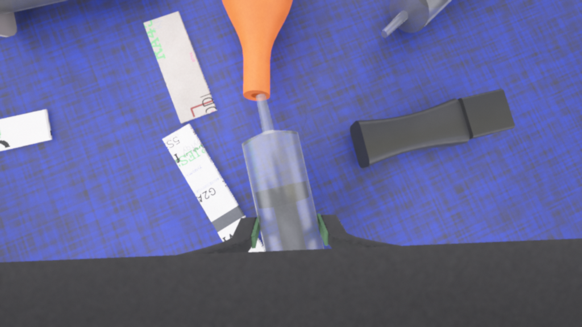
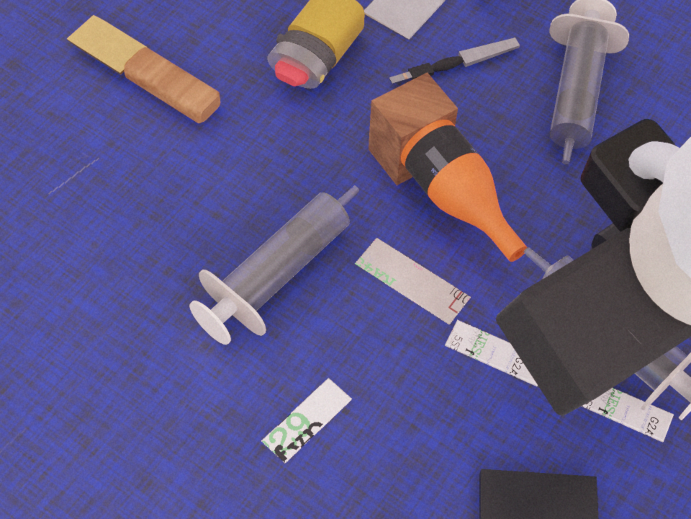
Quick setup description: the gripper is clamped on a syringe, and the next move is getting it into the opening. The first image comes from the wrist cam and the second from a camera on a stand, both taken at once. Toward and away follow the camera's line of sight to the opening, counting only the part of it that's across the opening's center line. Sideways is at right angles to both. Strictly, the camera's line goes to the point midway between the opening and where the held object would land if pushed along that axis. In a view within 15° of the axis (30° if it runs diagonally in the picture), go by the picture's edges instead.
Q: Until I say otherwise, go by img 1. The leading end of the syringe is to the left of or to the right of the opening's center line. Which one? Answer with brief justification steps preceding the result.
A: Tip at [260, 95], opening at [256, 95]
Gap along the axis ≈ 2.2 mm
Pushed straight in, it lands at [260, 90]
Its miss has a component of 3.8 px to the right
Scale that way ≈ 2.51 px/mm
Offset = 3.8 / 2.51 = 1.5 mm
Answer: Right
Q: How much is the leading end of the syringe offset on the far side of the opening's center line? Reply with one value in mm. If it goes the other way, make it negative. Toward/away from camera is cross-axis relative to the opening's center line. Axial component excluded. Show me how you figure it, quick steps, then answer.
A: Img 1: tip at [260, 95], opening at [256, 95]
Img 2: tip at [526, 249], opening at [518, 254]
Let g be the gap along the axis, d the offset away from img 1's camera, and s the offset to the right in img 1
s ≈ 1.5 mm
In img 1 it looks -0.1 mm out along the axis: 0.93 g + 0.38 d = -0.1
In img 2 it looks 4.2 mm across the axis (right is positive): -0.53 d + 0.85 s = 4.2
Solving: g = 2.1 mm, d = -5.5 mm
Answer: -5.5
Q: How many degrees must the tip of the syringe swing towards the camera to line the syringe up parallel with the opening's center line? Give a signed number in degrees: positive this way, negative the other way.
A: -1
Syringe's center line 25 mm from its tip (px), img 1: [274, 157]
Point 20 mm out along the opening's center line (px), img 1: [256, 143]
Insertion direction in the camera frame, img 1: [-0.01, -1.00, 0.08]
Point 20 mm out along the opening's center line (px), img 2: [543, 284]
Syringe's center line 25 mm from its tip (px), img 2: [565, 283]
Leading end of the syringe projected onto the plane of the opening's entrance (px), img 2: [523, 246]
